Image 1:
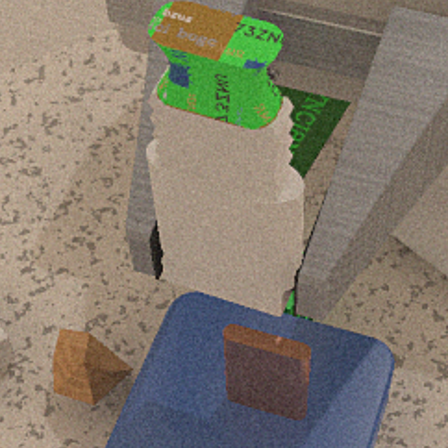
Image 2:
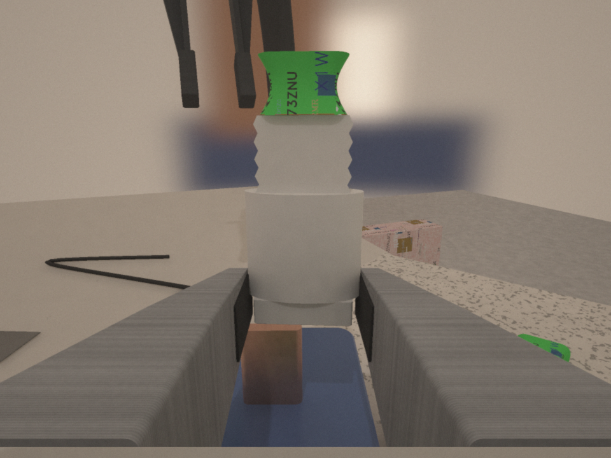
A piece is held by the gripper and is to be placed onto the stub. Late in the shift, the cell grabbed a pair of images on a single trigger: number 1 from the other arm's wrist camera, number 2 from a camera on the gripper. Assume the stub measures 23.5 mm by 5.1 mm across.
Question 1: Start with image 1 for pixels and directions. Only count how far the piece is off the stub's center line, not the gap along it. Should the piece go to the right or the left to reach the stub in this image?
The right
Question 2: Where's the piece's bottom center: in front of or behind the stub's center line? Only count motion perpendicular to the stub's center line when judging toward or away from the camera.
behind
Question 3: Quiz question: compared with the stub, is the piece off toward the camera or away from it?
Away from it
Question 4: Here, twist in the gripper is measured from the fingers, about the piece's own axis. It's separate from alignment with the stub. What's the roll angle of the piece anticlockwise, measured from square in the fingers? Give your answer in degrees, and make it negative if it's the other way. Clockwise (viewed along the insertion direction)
-3
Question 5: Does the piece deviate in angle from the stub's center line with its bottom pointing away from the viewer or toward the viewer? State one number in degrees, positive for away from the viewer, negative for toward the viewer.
1
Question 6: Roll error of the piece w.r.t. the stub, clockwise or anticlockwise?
clockwise
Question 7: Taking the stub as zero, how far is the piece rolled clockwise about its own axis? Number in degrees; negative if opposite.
3
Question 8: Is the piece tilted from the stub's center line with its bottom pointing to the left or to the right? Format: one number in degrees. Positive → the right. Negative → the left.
1
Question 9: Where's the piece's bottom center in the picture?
[231, 278]
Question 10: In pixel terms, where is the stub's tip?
[266, 341]
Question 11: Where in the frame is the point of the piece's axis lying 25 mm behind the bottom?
[227, 217]
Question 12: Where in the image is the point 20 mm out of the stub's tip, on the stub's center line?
[267, 297]
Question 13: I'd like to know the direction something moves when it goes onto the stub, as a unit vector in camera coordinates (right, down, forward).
[-0.02, 0.54, 0.84]
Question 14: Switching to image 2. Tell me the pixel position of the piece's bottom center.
[303, 315]
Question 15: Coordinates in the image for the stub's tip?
[270, 326]
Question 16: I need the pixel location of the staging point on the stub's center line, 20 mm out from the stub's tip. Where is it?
[268, 277]
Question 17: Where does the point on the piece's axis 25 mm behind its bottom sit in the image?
[303, 245]
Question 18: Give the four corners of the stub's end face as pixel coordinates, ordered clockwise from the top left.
[240, 323], [301, 323], [301, 330], [238, 330]
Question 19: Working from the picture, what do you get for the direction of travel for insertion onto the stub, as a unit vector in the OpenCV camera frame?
[0.01, 0.96, 0.28]
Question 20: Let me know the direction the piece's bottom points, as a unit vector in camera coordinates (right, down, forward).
[0.00, 0.97, 0.26]
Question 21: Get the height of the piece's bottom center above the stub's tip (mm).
10
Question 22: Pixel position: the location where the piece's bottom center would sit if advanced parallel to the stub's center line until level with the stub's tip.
[303, 340]
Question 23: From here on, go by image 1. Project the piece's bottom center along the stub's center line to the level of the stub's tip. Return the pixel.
[232, 300]
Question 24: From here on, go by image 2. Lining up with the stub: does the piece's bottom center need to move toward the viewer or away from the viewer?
away
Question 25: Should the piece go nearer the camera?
No
